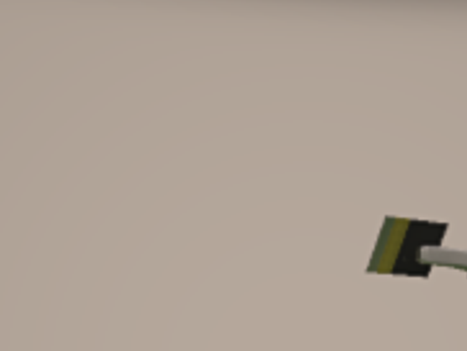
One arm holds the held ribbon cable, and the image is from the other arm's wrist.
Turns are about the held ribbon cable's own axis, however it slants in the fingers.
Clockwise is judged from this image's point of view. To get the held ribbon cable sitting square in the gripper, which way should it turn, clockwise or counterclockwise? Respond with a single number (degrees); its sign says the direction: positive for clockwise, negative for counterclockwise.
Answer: -26.1
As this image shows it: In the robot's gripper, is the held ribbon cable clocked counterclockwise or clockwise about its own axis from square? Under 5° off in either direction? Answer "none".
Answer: Clockwise
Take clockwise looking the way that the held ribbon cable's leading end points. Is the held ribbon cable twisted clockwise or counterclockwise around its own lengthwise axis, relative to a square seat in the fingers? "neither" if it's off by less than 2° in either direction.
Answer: Counterclockwise
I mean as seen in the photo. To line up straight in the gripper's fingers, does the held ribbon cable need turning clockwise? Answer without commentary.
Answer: No
